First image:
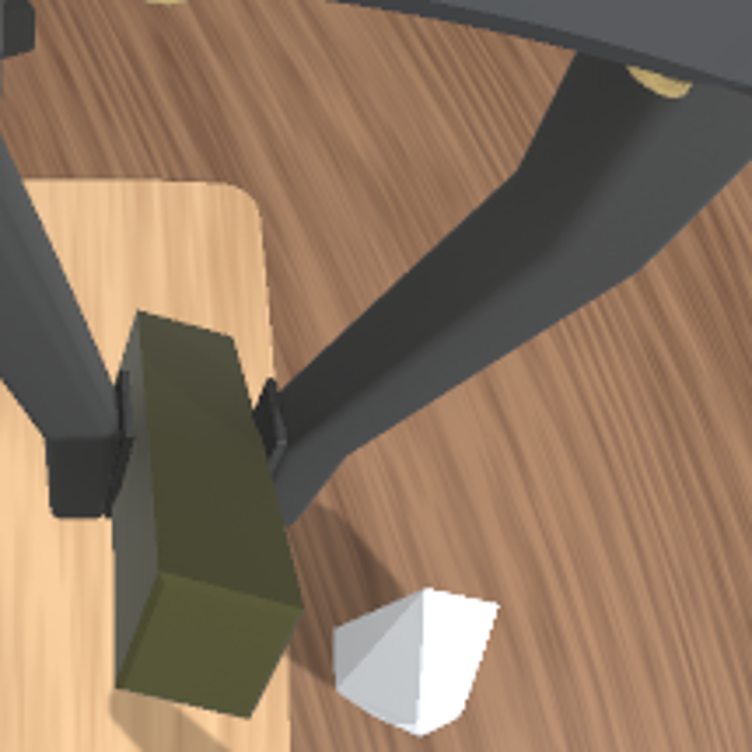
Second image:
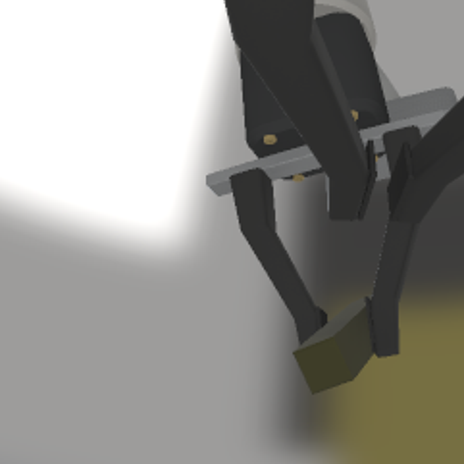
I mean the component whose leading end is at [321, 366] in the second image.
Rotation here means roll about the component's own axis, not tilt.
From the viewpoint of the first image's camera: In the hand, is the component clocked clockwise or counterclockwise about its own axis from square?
Clockwise
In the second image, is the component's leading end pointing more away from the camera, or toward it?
Toward
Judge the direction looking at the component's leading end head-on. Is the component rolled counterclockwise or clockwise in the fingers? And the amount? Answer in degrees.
11 degrees counterclockwise
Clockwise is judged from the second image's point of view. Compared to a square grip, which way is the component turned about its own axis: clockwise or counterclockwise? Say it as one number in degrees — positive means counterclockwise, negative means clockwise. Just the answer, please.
11
